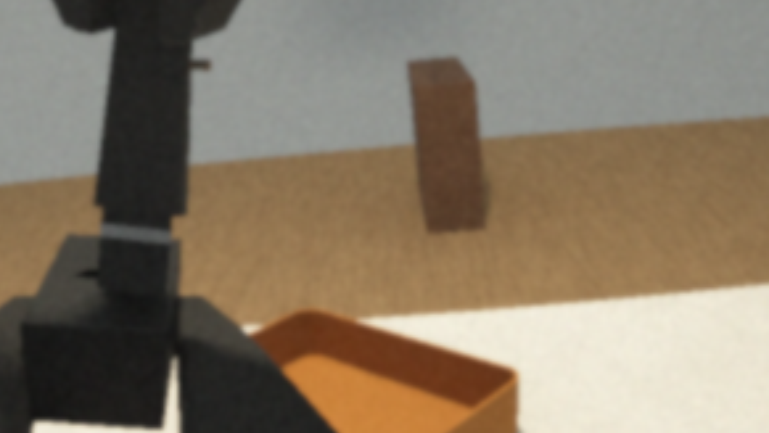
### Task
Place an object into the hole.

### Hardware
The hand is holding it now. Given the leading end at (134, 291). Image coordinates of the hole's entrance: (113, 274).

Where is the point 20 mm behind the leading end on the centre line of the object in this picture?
(144, 155)
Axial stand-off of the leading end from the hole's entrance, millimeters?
0.5 mm
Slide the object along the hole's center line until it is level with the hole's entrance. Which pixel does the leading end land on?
(134, 294)
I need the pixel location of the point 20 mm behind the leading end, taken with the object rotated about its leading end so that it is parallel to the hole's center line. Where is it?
(135, 159)
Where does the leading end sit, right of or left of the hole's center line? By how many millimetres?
3.2 mm right
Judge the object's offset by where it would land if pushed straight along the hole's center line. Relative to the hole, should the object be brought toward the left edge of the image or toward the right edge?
It should be brought toward the left edge.
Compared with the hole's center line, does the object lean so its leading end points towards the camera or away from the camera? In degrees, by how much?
12 degrees towards
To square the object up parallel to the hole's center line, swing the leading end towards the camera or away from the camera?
Away
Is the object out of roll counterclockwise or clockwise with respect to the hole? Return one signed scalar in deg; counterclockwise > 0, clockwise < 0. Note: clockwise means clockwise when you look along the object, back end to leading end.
-14
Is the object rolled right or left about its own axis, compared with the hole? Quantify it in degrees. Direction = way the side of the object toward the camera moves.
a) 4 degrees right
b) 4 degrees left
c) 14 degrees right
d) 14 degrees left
d
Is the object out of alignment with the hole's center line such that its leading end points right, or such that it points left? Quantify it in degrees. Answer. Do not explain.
4 degrees left
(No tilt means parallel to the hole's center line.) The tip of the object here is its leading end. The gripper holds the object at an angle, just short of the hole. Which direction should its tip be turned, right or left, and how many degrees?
Right, 4 degrees
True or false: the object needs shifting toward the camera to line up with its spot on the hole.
False
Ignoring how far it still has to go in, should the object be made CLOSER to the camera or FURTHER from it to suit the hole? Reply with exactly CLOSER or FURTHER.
FURTHER
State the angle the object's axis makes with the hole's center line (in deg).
12
